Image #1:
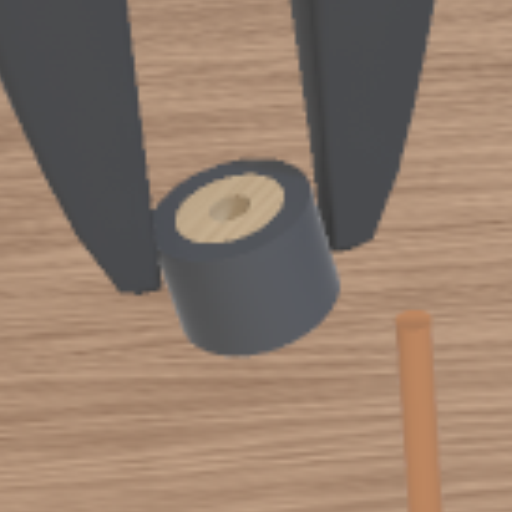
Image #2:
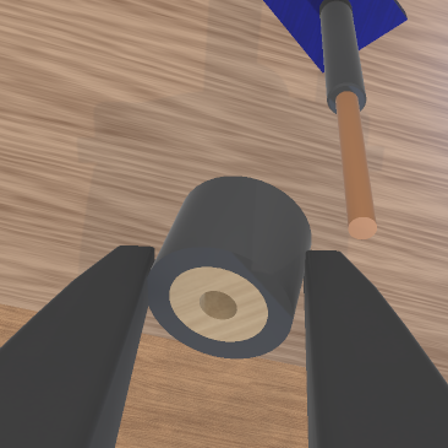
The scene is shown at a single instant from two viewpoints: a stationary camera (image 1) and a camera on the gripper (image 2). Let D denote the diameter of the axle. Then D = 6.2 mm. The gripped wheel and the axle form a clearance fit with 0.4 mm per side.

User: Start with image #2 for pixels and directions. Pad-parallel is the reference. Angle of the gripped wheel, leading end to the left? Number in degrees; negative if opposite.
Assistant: -11
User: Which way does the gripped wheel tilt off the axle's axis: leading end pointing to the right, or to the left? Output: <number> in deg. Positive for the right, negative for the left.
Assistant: 11
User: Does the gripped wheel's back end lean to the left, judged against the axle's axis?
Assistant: yes
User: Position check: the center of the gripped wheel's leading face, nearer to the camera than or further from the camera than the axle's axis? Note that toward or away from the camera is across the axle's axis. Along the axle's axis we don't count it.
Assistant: nearer
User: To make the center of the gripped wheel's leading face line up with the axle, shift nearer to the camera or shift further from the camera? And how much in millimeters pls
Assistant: further, 6 mm
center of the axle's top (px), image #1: (413, 320)
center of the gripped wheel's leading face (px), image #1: (261, 305)
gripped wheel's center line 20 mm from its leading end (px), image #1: (229, 209)
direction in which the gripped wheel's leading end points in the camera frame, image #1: [0.23, 0.85, 0.47]
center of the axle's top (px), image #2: (362, 228)
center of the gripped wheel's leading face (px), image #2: (246, 227)
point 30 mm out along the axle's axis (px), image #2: (377, 344)
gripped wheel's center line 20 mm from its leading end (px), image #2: (218, 304)
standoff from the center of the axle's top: 6 mm
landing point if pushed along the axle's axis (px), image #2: (247, 207)
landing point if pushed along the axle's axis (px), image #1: (264, 336)
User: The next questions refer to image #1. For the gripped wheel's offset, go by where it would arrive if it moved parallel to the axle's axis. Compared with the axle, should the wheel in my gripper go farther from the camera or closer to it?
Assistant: It should go farther from the camera.
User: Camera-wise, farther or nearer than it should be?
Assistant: Nearer
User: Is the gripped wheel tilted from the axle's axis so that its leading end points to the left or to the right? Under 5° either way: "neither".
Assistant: right
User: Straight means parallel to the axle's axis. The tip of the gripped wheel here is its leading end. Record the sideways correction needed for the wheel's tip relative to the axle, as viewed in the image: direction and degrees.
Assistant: Left, 10°
